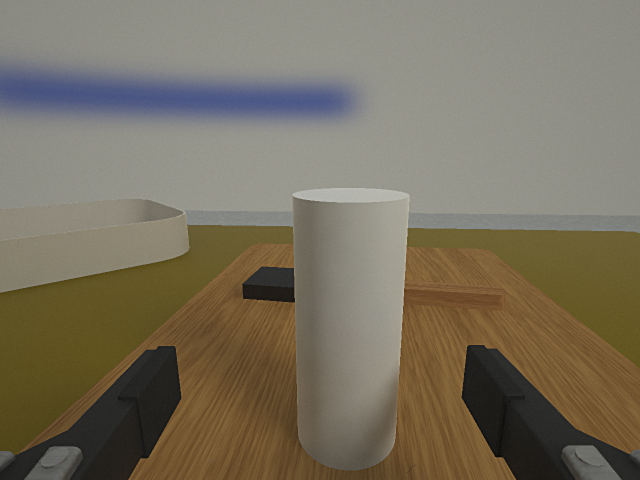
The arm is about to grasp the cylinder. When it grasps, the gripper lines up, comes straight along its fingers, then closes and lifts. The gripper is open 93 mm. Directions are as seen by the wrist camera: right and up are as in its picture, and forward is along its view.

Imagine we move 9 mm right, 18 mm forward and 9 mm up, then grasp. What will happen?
It's held firmly, and lifts cleanly.

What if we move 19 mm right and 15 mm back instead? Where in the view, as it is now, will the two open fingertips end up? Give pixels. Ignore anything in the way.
[225, 392] and [553, 391]

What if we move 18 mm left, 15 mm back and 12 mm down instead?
[94, 432] and [420, 432]

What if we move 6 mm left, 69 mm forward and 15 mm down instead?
[219, 352] and [397, 351]

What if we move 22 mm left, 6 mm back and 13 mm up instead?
[102, 338] and [401, 337]

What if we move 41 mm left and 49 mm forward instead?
[131, 333] and [332, 332]

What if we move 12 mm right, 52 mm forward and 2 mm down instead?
[247, 335] and [444, 334]

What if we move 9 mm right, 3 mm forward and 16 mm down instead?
[210, 418] and [488, 417]
